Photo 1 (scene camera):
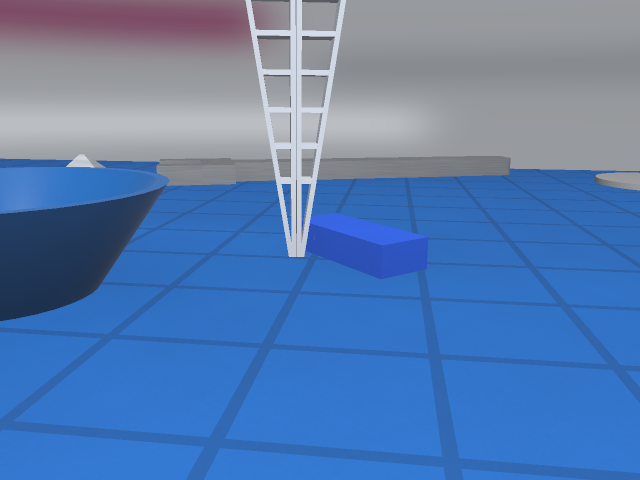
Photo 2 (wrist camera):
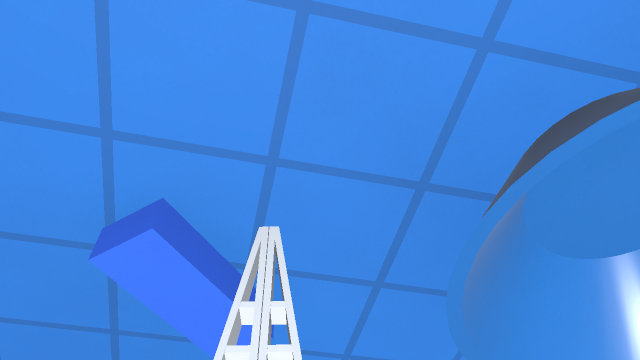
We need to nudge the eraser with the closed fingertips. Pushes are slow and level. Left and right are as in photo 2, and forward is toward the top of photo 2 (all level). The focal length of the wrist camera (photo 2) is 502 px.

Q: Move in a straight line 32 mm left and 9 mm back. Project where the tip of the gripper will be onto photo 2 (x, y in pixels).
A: (152, 258)

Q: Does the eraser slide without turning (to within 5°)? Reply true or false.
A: false

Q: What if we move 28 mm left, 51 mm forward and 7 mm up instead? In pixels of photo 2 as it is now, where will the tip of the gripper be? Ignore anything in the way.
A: (100, 64)
